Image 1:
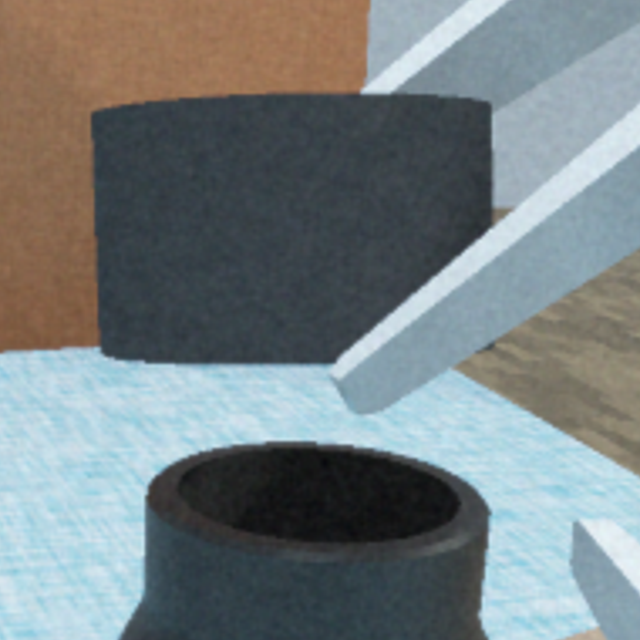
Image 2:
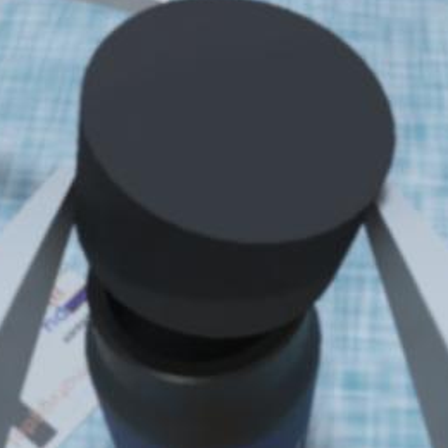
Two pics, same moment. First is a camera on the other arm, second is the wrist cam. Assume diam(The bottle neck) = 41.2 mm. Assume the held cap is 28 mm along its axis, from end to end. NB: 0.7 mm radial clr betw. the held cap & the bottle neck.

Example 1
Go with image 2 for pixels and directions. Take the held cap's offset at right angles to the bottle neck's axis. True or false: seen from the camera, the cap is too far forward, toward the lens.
False
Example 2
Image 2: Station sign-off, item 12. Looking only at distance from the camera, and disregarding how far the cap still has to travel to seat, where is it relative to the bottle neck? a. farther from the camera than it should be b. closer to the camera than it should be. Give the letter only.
a
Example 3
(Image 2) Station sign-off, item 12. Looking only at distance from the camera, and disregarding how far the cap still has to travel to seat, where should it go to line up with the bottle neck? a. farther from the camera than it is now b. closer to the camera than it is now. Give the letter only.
b
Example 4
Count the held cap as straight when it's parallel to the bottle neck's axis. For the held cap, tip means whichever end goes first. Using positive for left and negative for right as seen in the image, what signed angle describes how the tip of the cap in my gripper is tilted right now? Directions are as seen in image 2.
10°
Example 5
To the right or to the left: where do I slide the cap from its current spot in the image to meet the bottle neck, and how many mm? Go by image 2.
To the left, 3.2 mm
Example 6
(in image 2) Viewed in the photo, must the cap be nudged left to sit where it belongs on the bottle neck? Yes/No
Yes
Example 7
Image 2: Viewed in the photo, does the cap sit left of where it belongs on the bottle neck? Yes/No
No
